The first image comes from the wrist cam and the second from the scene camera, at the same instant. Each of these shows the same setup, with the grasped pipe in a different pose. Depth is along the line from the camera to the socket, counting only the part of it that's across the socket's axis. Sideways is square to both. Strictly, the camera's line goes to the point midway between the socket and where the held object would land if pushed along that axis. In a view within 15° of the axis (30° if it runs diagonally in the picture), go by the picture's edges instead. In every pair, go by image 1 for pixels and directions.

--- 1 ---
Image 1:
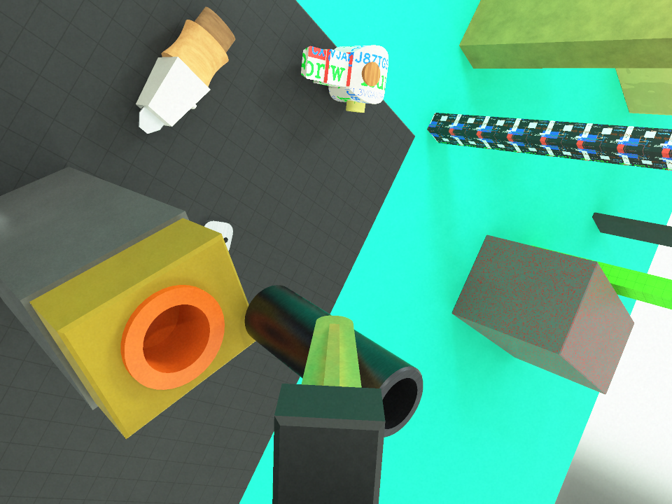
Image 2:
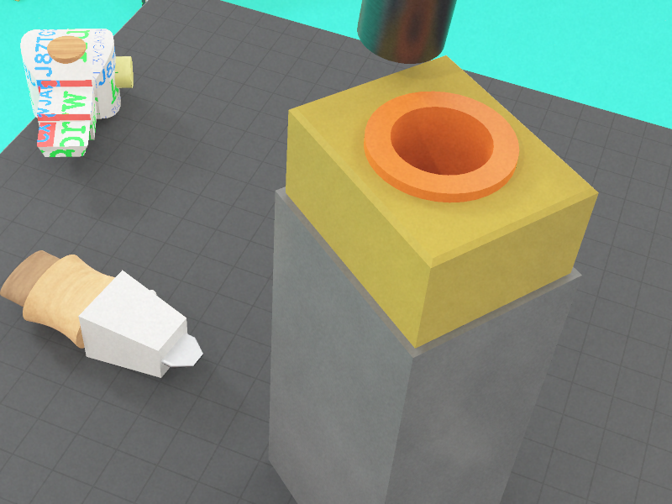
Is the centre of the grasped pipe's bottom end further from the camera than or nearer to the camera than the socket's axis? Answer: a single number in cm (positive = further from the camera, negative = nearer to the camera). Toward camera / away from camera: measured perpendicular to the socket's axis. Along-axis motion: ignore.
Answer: 2.46
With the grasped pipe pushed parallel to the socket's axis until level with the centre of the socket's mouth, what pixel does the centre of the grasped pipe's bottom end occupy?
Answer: (263, 309)
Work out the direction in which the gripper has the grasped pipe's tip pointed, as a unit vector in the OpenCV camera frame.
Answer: [-0.64, -0.31, 0.70]

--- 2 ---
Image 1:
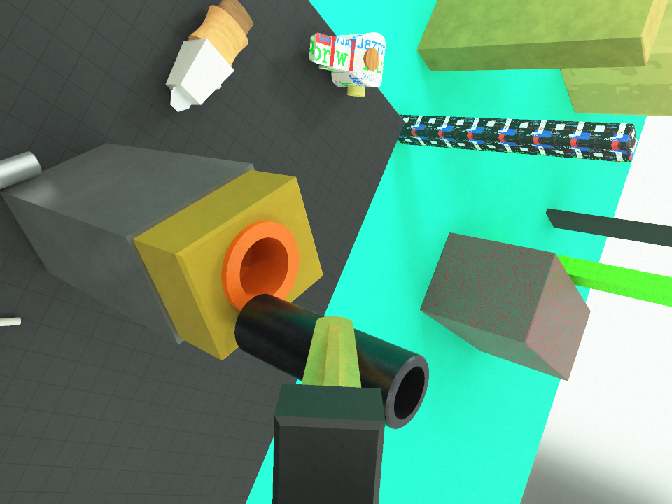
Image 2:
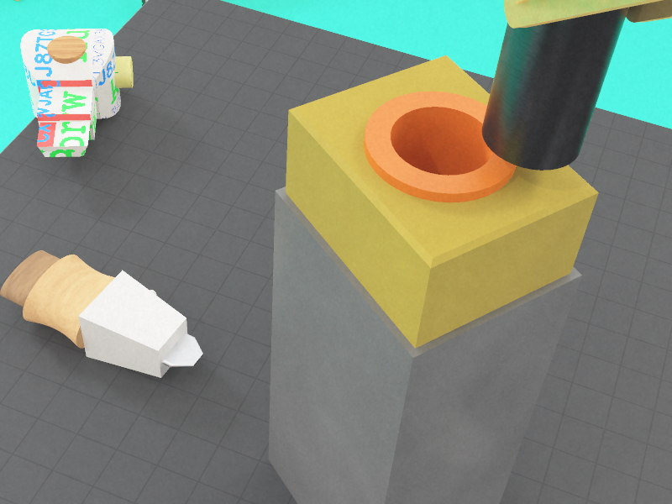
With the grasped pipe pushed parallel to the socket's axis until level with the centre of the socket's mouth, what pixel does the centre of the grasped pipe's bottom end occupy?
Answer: (247, 318)
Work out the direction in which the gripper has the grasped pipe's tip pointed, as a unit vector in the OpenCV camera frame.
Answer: [-0.76, -0.22, 0.61]
